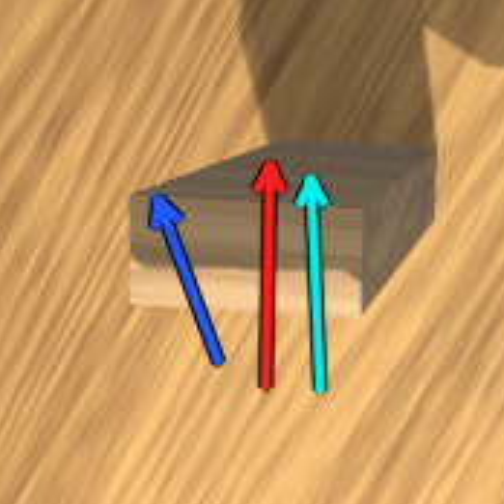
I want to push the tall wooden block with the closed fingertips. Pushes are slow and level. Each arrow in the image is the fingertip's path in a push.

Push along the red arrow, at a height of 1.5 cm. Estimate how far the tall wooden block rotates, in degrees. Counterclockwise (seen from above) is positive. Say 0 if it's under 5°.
-47

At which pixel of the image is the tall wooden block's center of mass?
(315, 210)

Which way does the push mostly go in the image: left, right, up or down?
up

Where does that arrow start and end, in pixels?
From (265, 385) to (270, 165)
